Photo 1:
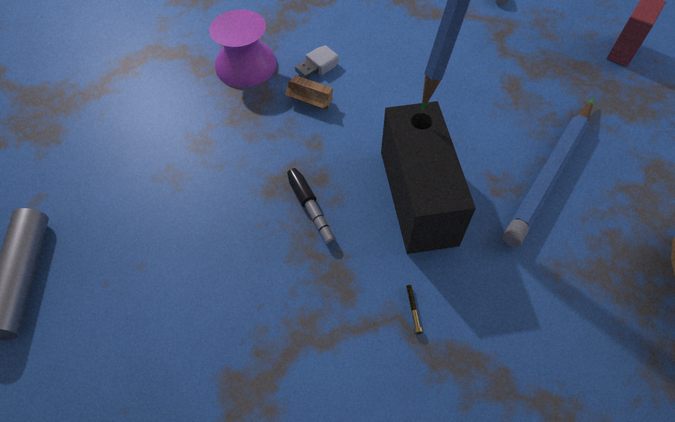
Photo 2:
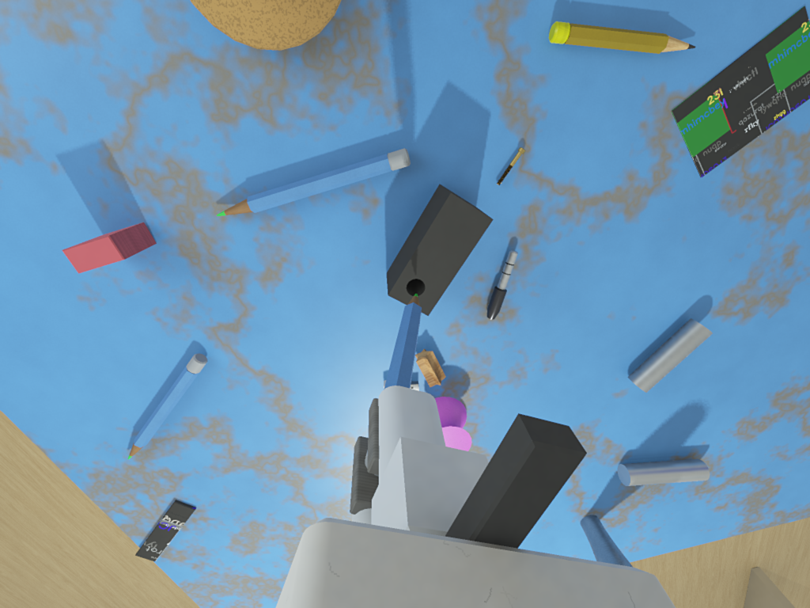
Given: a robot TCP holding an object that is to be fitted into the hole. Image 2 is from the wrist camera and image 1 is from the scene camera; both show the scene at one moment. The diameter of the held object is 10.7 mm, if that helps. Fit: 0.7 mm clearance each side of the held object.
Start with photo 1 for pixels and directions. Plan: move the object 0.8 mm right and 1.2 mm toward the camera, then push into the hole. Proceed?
No. Tilt the object's tail end 6° left and 8° toward the camera, pivoting on its leading end. Then make that move, and push it straight in.
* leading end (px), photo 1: (422,109)
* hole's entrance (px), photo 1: (421,121)
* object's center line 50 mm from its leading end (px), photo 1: (450,27)
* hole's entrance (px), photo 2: (415,287)
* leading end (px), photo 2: (416,294)
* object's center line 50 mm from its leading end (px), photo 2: (408,334)
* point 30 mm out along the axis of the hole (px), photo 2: (421,308)
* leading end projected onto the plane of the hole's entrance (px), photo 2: (415,289)
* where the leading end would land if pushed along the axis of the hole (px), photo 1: (420,119)
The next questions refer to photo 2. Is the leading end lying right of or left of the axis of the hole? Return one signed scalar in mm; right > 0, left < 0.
-0.7
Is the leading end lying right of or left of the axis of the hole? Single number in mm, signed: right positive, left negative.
-0.7
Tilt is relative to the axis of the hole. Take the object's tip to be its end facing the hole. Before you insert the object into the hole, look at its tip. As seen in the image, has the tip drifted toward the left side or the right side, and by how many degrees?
The right side, 10 degrees
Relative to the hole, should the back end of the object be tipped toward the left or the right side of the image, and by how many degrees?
Toward the right side, 10 degrees
